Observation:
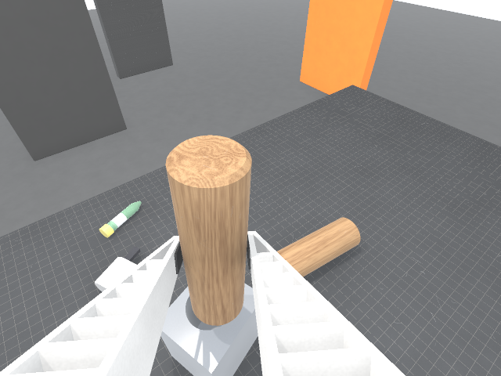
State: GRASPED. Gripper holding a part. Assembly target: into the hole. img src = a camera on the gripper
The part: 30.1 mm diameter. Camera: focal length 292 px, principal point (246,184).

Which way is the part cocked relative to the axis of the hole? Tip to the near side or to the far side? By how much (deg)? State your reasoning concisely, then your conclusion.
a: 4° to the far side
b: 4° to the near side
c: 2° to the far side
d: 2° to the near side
If it were straight, the part would be seen about 25° from end-on
It's seen about 27° from end-on
Its top leans 27 - 25 = 2° to the far side, so its tip points to the near side
Final answer: d
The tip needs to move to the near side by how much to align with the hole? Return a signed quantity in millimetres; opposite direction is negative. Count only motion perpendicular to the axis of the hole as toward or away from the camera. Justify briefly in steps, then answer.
Tip at (217,300), hole at (209,305)
Gap along the axis ≈ 20.1 mm
Pushed straight in, it lands at (220,315)
Its miss has a component of 12.1 px to the near side
Scale that way ≈ 1.54 px/mm
Offset = 12.1 / 1.54 = 7.9 mm
Final answer: -7.9
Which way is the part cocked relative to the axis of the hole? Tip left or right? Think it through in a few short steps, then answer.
Tip at (217,300)
50 mm back along its center line: (214,248)
If it were straight, that would be at (210,252)
The difference has a component of 4.9 px right
At about 2.16 px/mm, that's 4.9 / 2.16 = 2.3 mm
Its top leans asin(2.3 / 50) = 3° that way, so its tip points left
Final answer: Left
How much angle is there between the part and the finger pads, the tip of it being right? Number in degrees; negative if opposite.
-3
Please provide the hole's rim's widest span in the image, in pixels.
49
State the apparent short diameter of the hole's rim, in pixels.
45
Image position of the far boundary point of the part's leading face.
(213,281)
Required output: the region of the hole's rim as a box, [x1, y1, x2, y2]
[185, 283, 232, 330]
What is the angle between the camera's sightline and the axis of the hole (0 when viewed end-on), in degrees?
25
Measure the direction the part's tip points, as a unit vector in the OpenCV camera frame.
[-0.03, 0.75, 0.66]
